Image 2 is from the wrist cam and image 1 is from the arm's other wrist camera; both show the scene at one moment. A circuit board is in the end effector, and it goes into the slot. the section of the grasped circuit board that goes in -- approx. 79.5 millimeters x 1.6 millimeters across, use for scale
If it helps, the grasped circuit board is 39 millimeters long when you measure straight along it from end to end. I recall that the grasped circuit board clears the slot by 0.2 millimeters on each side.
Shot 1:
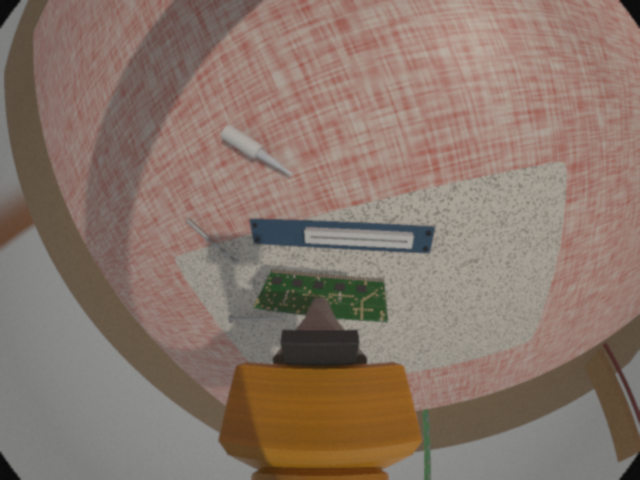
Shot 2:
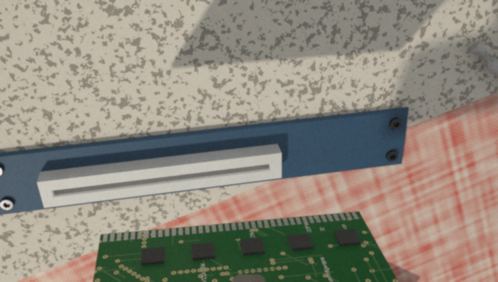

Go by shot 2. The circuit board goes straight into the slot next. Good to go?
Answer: Not yet. Twist the circuit board 2° counterclockwise, as seen from its back end. Move the circuit board 21 mm left and 6 mm away from the camera. Then guide it straight in.
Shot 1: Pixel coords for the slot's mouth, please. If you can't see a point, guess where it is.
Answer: (358, 239)
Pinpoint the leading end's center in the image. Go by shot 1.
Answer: (326, 274)
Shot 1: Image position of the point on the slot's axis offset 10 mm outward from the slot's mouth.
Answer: (358, 245)
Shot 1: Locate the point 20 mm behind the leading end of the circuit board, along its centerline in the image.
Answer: (322, 294)
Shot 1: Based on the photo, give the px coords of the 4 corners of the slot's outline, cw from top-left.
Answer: (311, 236), (405, 241), (405, 243), (312, 238)
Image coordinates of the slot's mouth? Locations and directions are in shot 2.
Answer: (164, 180)
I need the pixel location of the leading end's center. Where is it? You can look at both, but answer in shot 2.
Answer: (233, 224)
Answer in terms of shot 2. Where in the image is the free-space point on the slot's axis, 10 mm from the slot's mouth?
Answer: (165, 195)
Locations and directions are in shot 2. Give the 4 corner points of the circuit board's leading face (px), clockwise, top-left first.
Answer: (106, 233), (353, 211), (353, 215), (107, 237)
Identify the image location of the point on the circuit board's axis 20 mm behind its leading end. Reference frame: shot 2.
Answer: (242, 267)
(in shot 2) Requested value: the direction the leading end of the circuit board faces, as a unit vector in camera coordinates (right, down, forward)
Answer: [-0.14, -0.46, 0.87]
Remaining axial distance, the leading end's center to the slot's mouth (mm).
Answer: 40 mm
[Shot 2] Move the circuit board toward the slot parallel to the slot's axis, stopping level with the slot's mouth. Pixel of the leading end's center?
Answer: (217, 157)
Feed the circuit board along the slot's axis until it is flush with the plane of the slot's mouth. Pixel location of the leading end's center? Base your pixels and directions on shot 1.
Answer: (333, 246)
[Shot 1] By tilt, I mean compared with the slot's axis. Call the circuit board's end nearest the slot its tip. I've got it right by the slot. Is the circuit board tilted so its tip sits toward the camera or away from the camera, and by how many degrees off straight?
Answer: Tip toward the camera, 2°
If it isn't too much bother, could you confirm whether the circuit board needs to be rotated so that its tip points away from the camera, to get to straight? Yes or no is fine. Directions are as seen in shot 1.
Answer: Yes
